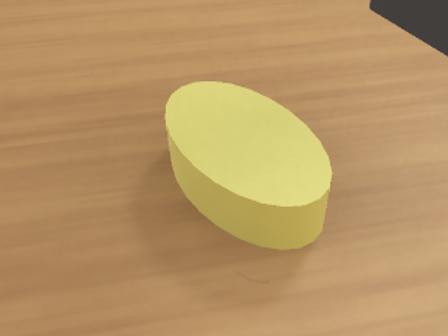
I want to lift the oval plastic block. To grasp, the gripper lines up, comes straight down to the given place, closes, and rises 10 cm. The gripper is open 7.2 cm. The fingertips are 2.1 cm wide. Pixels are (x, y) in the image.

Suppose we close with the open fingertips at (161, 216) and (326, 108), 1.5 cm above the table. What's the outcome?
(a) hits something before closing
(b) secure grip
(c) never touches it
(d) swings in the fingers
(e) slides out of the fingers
b
